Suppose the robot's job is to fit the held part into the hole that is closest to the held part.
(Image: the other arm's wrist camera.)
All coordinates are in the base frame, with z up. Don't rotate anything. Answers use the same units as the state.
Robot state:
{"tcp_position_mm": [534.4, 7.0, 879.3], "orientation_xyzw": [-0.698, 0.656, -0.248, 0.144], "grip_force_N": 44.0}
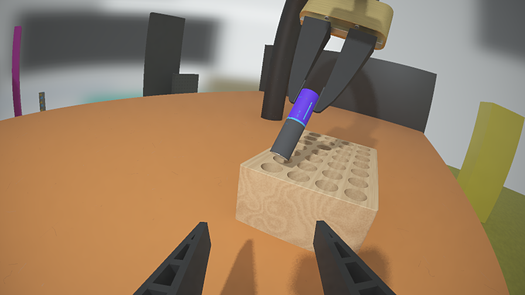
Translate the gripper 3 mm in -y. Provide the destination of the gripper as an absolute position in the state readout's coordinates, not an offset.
[534.4, 4.0, 879.3]
